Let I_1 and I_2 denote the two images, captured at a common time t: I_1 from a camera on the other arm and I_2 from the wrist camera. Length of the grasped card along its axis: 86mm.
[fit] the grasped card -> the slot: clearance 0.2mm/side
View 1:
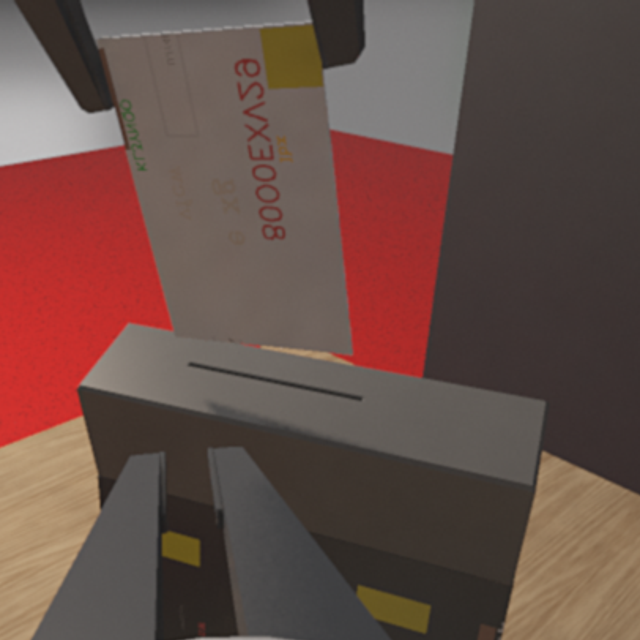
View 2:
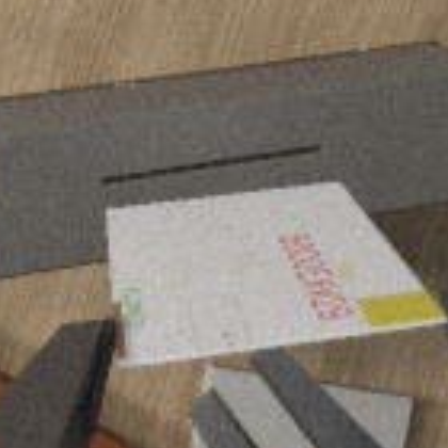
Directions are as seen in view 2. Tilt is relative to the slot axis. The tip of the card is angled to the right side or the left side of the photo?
It is angled to the right side.
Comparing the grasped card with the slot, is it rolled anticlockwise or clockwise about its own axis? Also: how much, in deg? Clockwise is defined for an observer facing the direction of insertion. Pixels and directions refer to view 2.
1° clockwise
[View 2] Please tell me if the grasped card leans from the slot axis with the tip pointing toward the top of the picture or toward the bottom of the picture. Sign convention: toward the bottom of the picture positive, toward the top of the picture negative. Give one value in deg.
-1
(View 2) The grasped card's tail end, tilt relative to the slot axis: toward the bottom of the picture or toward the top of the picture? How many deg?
1° down
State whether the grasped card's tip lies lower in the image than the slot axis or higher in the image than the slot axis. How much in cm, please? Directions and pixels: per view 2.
0.4 cm lower
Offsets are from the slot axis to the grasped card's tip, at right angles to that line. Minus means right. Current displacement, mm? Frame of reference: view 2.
2 mm
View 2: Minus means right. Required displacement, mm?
-2 mm
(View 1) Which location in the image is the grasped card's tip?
(259, 345)
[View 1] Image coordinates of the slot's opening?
(272, 380)
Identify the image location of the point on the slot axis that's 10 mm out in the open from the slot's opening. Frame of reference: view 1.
(271, 354)
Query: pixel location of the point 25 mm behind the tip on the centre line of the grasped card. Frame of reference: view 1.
(245, 269)
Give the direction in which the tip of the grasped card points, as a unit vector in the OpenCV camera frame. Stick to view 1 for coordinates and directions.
[0.18, 0.78, 0.60]
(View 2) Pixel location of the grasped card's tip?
(224, 196)
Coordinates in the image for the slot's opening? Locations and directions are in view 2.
(216, 165)
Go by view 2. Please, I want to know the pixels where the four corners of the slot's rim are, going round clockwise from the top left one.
(107, 178), (318, 146), (319, 151), (108, 184)
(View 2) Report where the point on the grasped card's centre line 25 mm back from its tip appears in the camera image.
(238, 229)
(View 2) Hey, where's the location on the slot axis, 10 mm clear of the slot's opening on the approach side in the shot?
(225, 174)
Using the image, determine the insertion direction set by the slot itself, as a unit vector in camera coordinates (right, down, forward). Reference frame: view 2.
[-0.30, -0.25, 0.92]
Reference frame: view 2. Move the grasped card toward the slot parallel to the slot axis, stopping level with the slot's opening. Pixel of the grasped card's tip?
(210, 180)
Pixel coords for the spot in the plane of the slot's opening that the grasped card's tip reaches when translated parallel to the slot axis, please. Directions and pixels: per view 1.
(262, 387)
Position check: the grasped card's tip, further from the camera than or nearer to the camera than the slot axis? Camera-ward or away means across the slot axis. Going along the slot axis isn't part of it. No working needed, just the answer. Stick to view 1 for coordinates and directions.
Nearer
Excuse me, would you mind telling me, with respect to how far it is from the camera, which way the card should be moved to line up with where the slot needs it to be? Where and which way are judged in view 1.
Farther from the camera
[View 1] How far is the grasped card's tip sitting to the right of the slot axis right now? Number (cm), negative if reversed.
-0.3
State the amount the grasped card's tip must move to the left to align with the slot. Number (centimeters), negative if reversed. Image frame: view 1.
-0.3
